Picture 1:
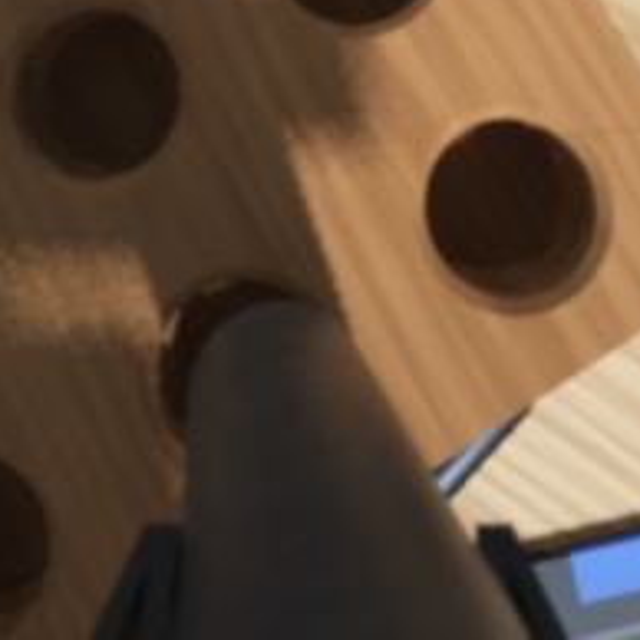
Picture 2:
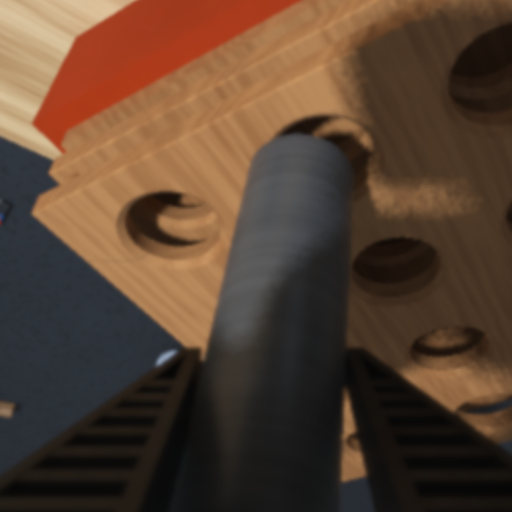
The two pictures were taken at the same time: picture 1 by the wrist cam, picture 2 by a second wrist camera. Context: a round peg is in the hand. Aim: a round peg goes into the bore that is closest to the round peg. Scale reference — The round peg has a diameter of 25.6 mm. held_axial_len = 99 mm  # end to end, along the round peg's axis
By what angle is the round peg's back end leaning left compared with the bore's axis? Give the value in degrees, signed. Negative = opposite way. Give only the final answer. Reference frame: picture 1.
-6

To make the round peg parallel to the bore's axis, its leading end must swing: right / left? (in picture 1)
Right

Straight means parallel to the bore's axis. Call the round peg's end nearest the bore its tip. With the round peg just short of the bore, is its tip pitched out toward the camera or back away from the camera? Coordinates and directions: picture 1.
Back away from the camera

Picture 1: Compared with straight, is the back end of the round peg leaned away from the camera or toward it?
Toward the camera
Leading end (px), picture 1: [279, 397]
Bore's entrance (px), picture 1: [241, 378]
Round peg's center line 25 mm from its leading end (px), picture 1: [296, 464]
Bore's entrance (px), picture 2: [323, 165]
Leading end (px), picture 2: [300, 177]
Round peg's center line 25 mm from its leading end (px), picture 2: [290, 253]
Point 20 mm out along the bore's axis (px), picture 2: [328, 219]
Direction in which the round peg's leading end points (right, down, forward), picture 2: [0.12, -0.69, 0.72]
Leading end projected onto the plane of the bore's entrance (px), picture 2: [300, 162]
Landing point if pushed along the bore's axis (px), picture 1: [281, 384]

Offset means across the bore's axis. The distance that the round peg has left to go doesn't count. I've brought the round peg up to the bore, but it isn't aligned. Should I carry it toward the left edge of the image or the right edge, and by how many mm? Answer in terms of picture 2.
The right edge, 5.7 mm

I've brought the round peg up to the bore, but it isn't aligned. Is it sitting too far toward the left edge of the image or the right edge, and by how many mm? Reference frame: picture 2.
The left edge, 5.7 mm
